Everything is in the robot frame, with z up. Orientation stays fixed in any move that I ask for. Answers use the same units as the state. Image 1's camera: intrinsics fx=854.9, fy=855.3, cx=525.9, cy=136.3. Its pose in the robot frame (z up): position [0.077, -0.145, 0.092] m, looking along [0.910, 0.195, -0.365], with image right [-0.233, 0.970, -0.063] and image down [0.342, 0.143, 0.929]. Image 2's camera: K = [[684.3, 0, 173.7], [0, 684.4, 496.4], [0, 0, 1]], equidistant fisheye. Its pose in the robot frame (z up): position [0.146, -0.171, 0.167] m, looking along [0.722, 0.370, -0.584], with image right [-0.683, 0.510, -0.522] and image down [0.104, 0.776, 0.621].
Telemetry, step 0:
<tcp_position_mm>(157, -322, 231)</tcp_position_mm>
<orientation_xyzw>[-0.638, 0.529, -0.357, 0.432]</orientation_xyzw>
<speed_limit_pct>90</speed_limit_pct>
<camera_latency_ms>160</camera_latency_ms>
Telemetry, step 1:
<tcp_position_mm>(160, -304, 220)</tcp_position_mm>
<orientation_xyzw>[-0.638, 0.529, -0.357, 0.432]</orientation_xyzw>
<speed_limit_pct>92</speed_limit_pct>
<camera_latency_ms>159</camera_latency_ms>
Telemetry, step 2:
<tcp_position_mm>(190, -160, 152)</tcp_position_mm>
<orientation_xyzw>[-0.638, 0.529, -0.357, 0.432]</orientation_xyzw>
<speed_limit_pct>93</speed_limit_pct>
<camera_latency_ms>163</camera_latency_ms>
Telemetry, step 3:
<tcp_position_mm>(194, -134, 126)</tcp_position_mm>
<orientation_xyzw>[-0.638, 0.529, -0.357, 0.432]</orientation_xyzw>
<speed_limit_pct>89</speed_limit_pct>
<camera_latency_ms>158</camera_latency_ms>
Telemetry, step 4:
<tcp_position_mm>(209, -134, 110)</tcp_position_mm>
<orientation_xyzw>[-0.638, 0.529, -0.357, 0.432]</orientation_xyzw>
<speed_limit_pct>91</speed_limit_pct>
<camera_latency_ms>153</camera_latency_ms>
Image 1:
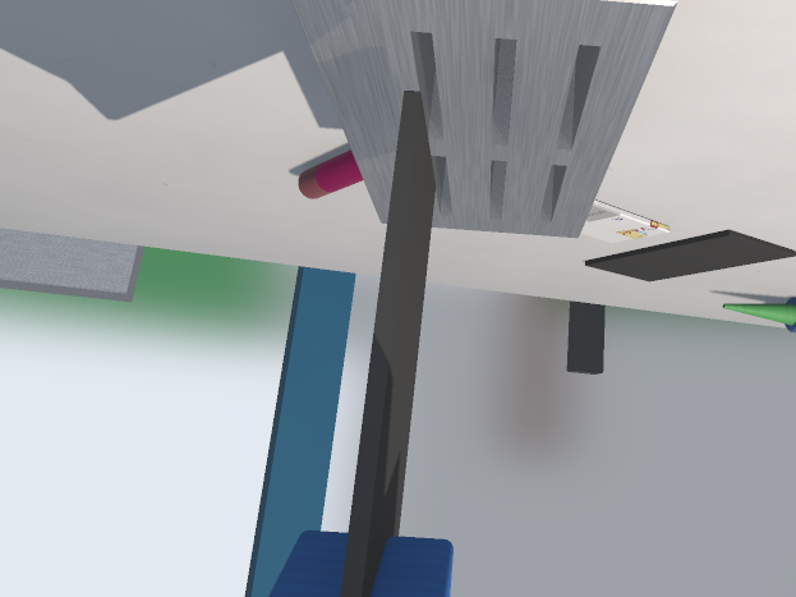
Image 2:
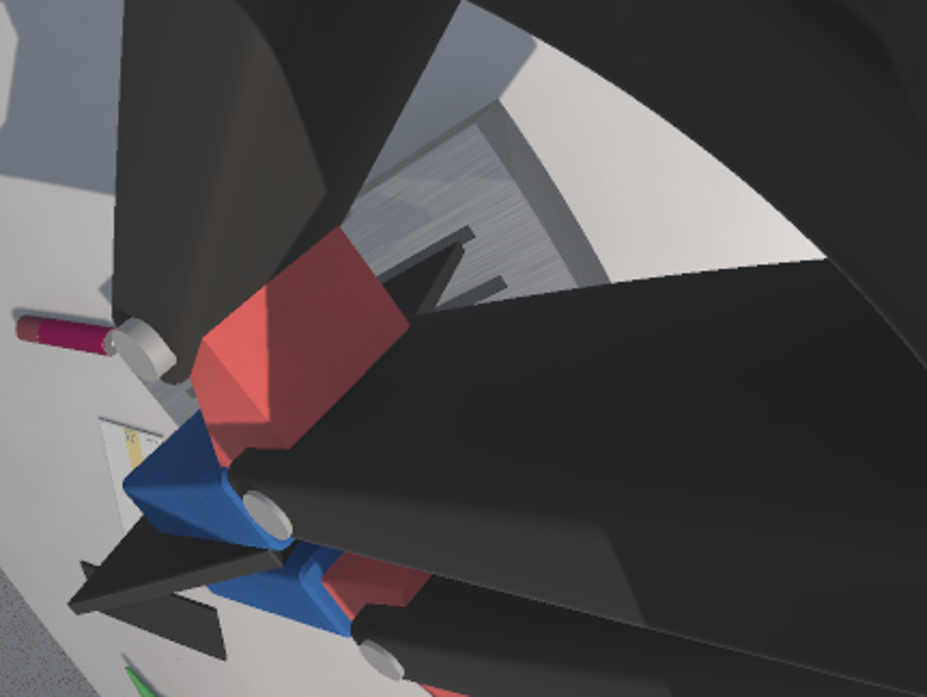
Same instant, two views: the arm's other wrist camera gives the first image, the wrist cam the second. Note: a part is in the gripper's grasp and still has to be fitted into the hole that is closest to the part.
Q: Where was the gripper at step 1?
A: (160, -304, 220)
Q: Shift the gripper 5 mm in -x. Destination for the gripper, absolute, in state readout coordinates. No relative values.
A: (204, -134, 110)
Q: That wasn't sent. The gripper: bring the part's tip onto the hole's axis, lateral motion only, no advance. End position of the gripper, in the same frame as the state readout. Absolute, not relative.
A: (209, -134, 110)
